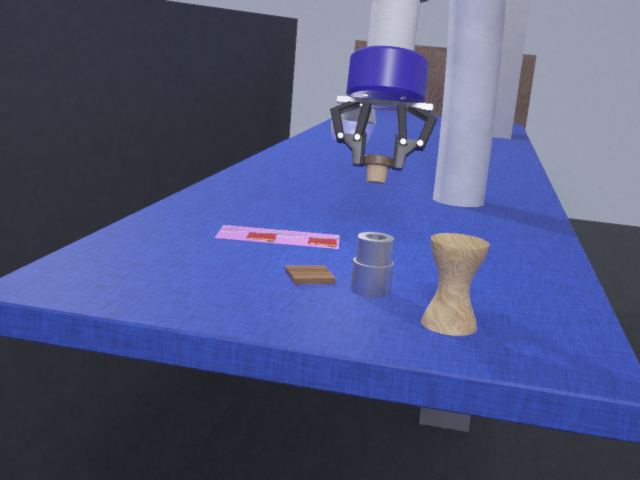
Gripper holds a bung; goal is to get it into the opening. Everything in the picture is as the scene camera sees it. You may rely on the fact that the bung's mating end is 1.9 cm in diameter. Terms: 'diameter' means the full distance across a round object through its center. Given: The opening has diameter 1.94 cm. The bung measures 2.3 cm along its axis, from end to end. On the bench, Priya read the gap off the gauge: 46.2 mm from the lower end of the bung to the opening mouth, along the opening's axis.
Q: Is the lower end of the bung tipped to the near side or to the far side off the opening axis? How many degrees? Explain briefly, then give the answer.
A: If it were straight, the bung would be seen about 79° from end-on
It's seen about 99° from end-on
Its tail end leans 99 - 79 = 20° to the far side, so its lower end points to the near side
Answer: 20° to the near side
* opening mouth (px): (376, 236)
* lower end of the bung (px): (375, 182)
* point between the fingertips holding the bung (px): (377, 167)
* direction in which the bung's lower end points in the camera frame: [-0.12, 0.99, -0.07]
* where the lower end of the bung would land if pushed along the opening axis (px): (370, 231)
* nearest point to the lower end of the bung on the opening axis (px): (381, 186)
